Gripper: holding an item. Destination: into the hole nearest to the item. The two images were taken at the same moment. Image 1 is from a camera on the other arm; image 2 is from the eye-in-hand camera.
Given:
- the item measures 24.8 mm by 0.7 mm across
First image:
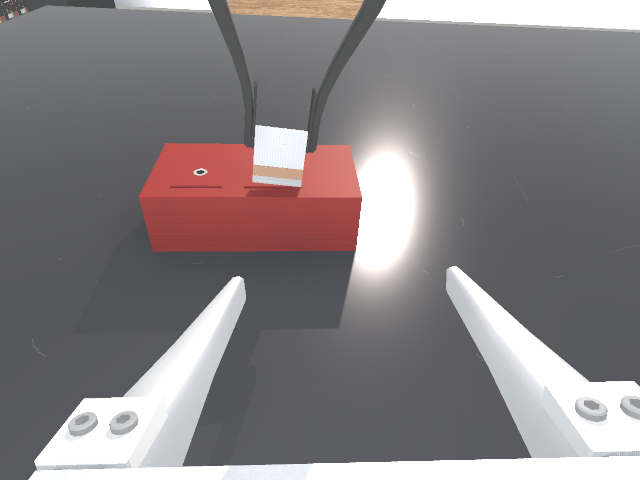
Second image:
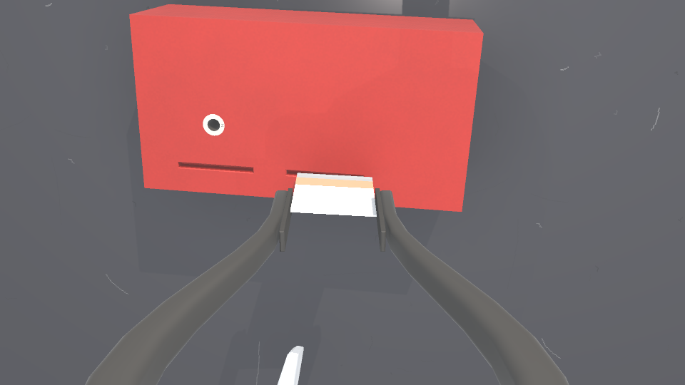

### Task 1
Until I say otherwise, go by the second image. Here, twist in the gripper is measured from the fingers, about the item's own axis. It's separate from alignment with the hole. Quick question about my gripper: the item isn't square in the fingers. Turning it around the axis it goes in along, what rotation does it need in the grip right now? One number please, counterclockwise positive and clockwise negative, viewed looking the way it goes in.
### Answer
3°
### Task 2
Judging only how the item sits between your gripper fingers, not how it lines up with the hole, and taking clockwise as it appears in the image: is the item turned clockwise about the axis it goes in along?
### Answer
Yes
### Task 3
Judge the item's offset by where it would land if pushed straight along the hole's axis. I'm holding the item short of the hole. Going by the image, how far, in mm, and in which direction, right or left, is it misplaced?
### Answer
3 mm, right
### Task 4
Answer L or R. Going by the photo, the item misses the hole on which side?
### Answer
R
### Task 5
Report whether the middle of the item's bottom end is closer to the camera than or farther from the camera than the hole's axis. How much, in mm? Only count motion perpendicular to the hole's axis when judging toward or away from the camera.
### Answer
Closer, 2 mm
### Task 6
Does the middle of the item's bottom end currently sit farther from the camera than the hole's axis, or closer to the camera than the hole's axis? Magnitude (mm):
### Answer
Closer, 2 mm
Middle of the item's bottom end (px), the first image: x=276, y=184
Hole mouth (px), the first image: x=269, y=187
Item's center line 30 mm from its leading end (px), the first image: x=281, y=129
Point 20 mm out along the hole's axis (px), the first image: x=268, y=151
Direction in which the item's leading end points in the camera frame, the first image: [-0.14, 0.78, 0.61]
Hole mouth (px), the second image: x=324, y=175
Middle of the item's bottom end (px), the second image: x=334, y=175
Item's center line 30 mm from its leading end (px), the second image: x=333, y=213
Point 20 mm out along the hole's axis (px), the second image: x=316, y=198
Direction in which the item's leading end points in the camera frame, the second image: [0.00, -0.38, 0.93]
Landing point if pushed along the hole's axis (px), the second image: x=335, y=174
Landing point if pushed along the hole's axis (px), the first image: x=276, y=186
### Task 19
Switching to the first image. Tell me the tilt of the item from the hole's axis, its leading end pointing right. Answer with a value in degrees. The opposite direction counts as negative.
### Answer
-6
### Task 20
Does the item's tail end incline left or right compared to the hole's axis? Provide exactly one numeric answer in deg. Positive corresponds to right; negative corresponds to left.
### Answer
6
